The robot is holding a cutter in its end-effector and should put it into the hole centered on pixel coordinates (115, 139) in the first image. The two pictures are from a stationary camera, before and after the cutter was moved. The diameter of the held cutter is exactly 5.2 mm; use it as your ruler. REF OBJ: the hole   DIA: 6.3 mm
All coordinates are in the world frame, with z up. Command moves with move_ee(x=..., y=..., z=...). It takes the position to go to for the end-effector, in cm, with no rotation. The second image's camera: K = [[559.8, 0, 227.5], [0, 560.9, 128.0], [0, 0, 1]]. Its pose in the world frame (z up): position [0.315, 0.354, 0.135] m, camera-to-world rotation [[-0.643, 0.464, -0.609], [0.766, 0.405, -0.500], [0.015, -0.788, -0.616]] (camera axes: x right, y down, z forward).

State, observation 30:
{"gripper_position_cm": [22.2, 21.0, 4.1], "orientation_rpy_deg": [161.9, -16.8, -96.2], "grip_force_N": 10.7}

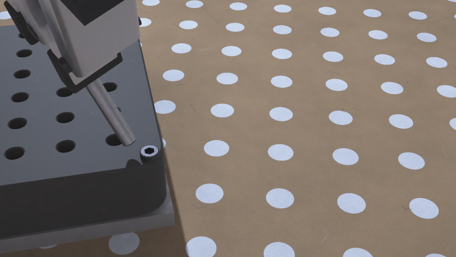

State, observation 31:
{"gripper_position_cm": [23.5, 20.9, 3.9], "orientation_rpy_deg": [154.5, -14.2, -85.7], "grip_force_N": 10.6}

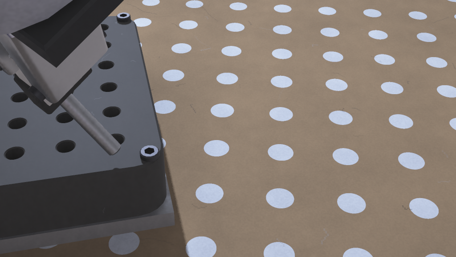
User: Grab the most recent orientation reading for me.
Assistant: [154.5, -14.2, -85.7]
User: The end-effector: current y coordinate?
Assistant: 20.9
